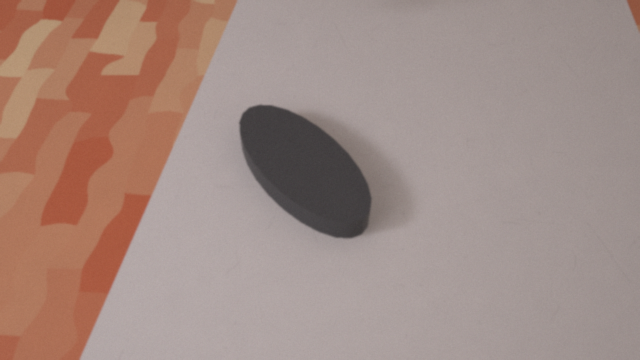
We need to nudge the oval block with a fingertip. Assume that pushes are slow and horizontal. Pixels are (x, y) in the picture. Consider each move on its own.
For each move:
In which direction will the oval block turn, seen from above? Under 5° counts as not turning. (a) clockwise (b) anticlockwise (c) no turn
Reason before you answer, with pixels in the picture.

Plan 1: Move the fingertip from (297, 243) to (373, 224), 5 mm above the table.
Center of mass: (301, 166)
Looking along the push, its line passes 46 mm right of the center of mass.
Pushing on the right turns it counterclockwise.
Answer: b

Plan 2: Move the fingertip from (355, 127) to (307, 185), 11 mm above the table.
Center of mass: (301, 166)
Looking along the push, its line passes 11 mm left of the center of mass.
Pushing on the left turns it clockwise.
Answer: a
